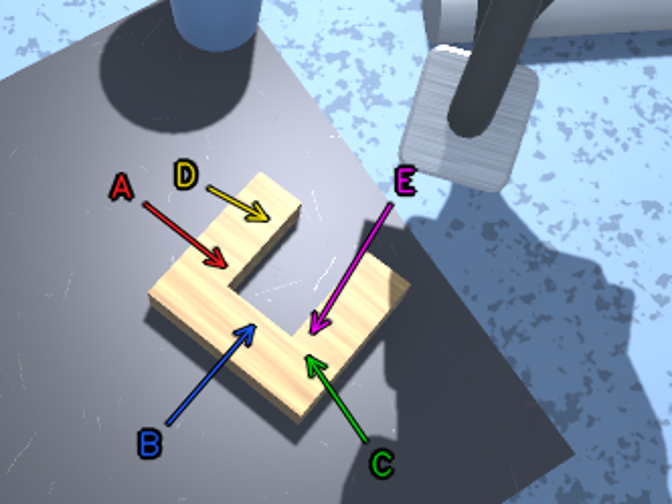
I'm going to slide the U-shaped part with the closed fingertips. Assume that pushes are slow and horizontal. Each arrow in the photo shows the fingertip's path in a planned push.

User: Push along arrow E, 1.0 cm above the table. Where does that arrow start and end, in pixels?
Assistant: From (390, 204) to (313, 331)

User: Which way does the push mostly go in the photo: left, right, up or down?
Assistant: down

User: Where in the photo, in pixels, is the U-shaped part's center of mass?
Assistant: (271, 302)

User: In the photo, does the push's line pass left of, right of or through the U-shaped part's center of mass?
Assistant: Right of it

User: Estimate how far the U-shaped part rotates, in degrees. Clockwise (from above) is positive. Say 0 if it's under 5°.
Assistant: 32
